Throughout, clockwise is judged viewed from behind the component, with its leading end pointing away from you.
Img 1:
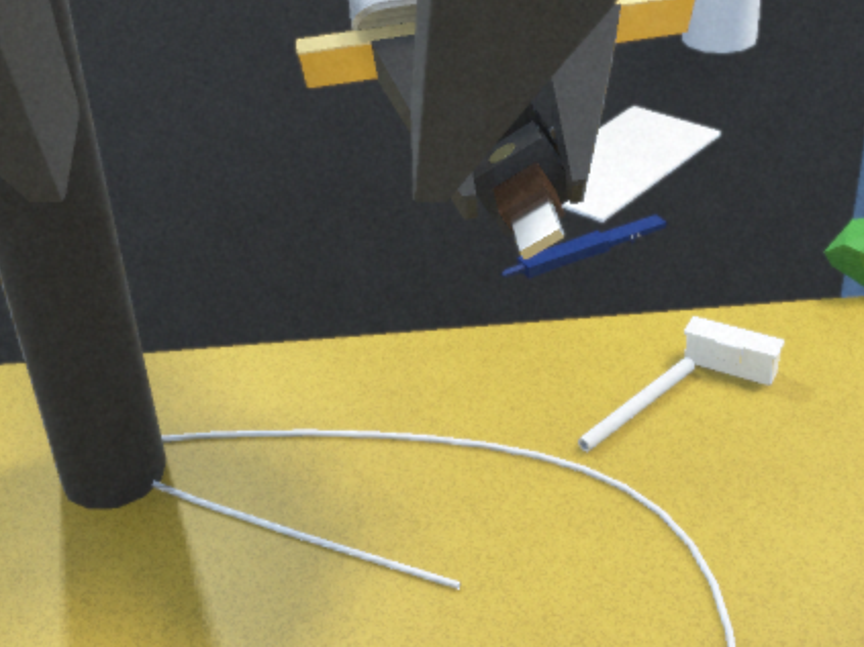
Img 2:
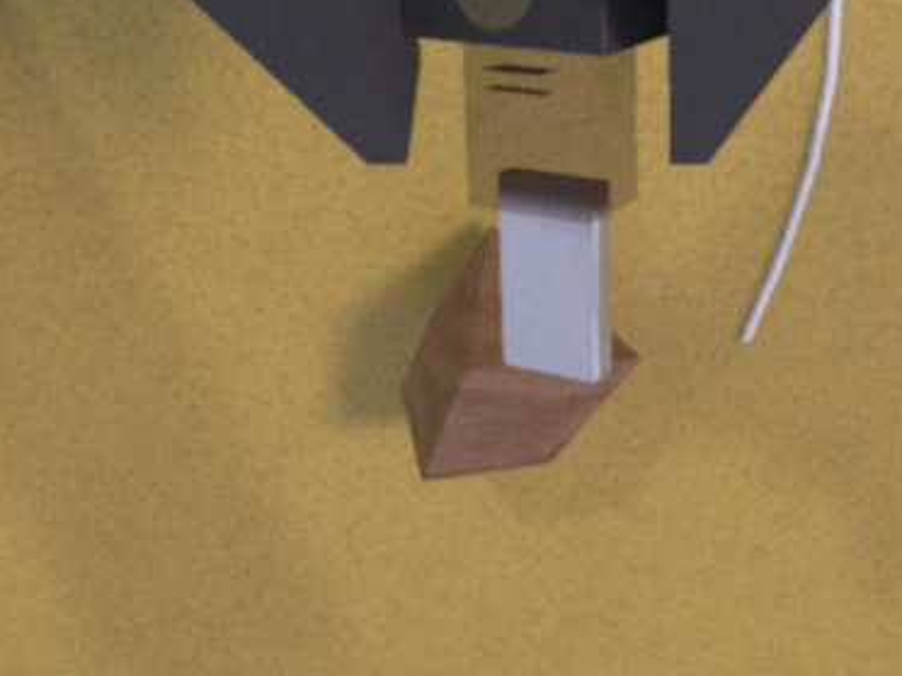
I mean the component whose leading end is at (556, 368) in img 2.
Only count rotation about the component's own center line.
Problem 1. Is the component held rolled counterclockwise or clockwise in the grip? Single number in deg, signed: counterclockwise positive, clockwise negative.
-26
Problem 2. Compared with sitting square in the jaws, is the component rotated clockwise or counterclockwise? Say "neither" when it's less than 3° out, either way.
Clockwise
